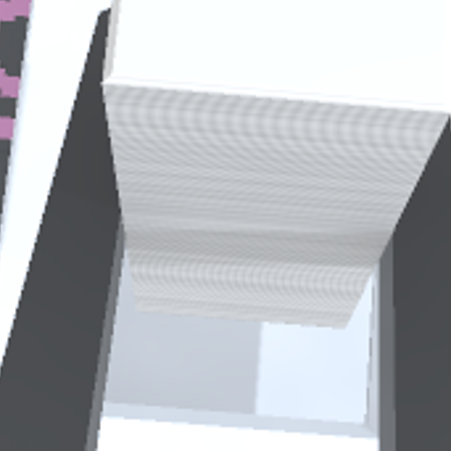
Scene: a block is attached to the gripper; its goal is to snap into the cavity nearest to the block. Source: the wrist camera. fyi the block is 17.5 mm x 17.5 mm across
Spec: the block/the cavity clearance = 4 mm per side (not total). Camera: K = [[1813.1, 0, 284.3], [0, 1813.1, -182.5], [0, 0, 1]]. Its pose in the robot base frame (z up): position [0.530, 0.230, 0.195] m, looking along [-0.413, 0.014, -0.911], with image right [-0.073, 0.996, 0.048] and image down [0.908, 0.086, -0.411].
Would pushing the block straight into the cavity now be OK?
Yes. It's lined up and straight, so push it straight in.

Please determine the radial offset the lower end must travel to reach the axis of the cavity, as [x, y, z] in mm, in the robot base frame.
[1.3, -0.1, 0.0]

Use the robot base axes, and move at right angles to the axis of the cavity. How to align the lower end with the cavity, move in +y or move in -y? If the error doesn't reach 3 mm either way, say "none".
none

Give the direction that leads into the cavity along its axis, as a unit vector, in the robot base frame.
[0.00, 0.00, -1.00]
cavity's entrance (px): (241, 269)
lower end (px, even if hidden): (249, 217)
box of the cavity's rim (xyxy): [91, 126, 383, 422]
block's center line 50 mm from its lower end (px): (274, 38)
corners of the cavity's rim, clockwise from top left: (121, 126), (383, 148), (369, 422), (91, 399)
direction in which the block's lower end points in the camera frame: [-0.05, 0.42, 0.91]

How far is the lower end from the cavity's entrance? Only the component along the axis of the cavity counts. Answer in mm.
Can't tell exactly when looking along the axis: probably 10 to 29 mm. A side view would help.
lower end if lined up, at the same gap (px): (247, 232)
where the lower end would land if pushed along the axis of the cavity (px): (243, 255)
